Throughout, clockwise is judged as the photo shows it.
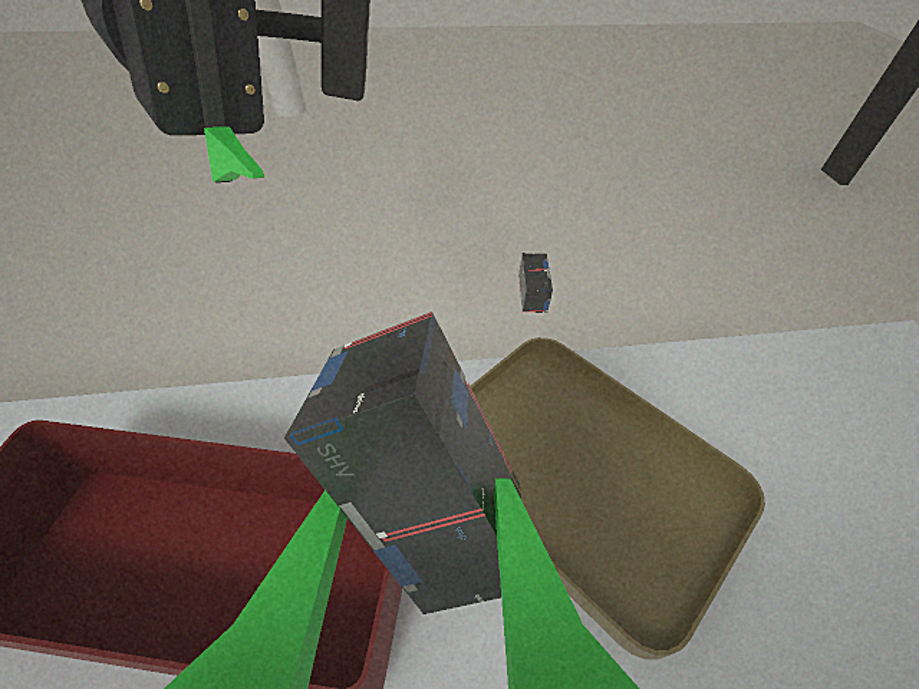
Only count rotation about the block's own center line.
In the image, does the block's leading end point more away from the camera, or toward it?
away
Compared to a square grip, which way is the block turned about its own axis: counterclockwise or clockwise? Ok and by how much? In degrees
24° counterclockwise
